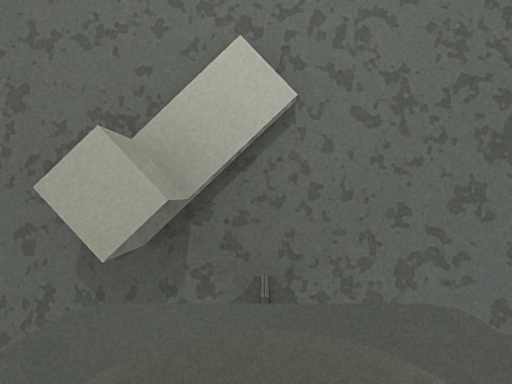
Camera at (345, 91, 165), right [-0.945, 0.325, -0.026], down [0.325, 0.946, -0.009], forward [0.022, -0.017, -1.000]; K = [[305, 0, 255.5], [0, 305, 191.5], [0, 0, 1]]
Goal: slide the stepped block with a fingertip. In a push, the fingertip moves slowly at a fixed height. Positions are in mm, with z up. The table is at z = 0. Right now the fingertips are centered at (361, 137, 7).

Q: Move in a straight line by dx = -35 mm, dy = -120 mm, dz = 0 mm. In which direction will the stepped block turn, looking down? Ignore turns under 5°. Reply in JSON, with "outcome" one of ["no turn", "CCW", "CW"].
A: {"outcome": "CCW"}

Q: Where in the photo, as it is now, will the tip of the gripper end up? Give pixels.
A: (252, 48)

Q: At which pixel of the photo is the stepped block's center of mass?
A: (159, 165)

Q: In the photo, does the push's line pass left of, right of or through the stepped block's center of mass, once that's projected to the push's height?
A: Right of it
